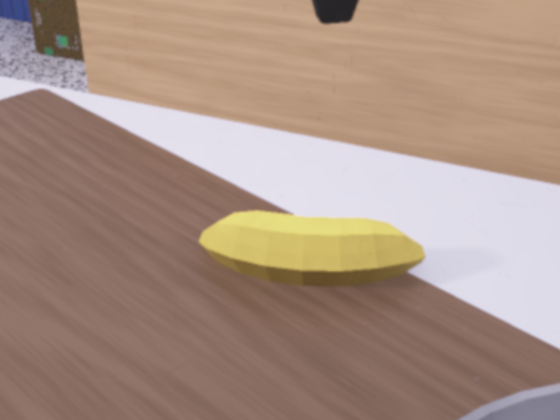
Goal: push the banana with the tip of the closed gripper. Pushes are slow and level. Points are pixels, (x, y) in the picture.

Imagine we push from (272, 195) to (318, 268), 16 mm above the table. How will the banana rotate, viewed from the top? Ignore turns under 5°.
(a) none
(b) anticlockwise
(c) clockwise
b
